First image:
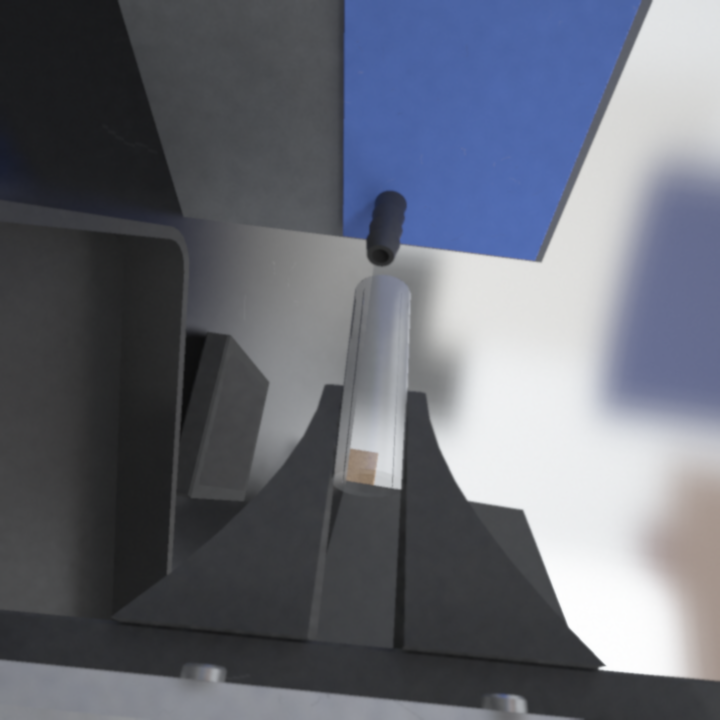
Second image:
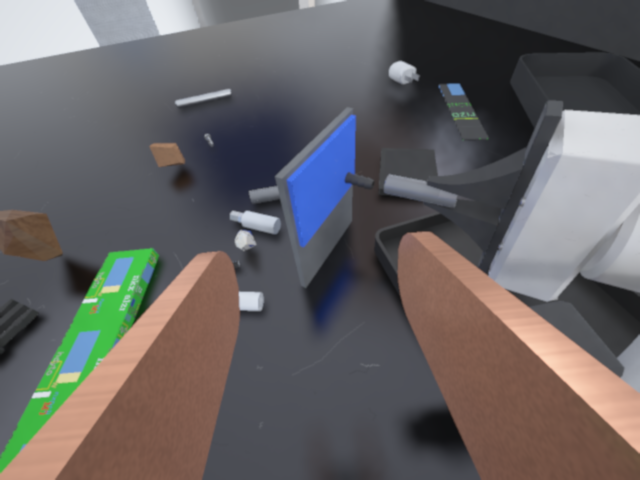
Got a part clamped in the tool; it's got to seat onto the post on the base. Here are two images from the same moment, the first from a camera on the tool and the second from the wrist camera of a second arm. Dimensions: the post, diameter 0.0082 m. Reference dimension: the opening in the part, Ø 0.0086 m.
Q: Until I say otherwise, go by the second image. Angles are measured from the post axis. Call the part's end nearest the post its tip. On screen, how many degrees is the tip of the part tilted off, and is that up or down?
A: 4°, down
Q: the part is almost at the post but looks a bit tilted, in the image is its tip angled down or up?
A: its tip is angled down.
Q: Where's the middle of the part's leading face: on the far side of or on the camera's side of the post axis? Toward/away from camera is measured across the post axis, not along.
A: far side
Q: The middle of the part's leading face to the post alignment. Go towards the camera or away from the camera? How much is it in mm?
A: 1 mm towards
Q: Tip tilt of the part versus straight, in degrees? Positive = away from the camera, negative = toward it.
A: +2°
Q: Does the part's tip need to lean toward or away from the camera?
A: It needs to lean toward the camera.
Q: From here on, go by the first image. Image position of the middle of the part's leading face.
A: (382, 294)
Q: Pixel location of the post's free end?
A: (380, 256)
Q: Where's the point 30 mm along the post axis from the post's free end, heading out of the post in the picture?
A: (359, 359)
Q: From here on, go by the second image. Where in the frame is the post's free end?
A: (372, 184)
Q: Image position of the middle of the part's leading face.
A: (387, 183)
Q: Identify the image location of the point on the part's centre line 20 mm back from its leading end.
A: (416, 189)
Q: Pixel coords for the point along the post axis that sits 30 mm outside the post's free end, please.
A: (416, 197)
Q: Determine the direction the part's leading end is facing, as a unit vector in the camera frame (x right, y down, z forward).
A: [-0.86, -0.28, 0.42]
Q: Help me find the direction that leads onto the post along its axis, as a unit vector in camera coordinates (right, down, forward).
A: [-0.86, -0.34, 0.38]
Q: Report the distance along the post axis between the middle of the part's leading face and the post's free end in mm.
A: 9 mm
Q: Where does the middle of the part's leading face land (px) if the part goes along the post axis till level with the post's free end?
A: (374, 180)
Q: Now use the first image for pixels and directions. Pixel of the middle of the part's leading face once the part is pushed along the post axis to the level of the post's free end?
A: (387, 266)
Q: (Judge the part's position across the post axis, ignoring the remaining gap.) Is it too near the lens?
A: No
